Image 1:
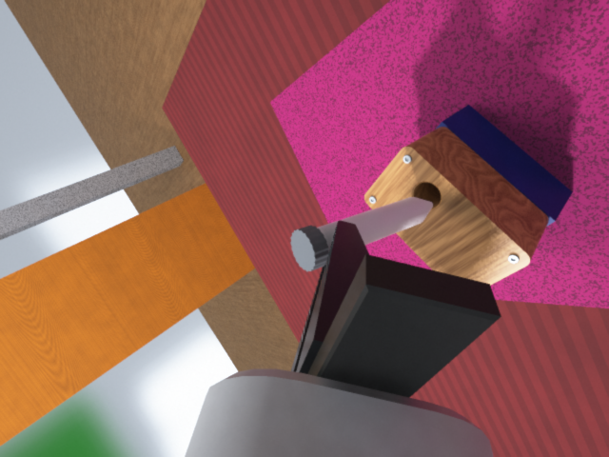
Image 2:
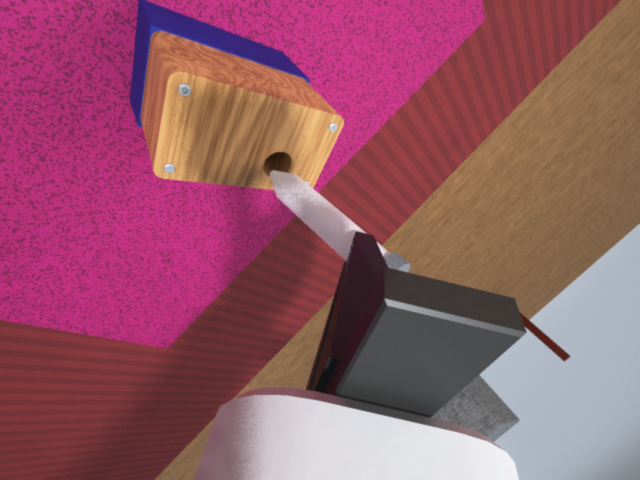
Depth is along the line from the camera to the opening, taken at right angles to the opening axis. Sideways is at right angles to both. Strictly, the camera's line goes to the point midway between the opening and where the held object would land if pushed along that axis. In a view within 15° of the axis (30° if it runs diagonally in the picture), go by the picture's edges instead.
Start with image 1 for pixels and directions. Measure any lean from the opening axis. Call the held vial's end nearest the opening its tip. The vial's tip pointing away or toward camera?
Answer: toward
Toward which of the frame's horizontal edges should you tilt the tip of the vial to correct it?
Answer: Toward the top edge
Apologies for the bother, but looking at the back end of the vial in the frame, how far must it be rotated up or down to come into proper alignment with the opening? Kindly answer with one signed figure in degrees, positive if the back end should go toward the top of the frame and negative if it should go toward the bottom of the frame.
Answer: -14°
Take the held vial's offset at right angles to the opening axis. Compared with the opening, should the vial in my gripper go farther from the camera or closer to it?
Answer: It should go farther from the camera.
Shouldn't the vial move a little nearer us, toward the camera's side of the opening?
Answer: No
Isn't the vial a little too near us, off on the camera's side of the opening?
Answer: Yes
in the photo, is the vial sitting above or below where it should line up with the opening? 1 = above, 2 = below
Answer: 2
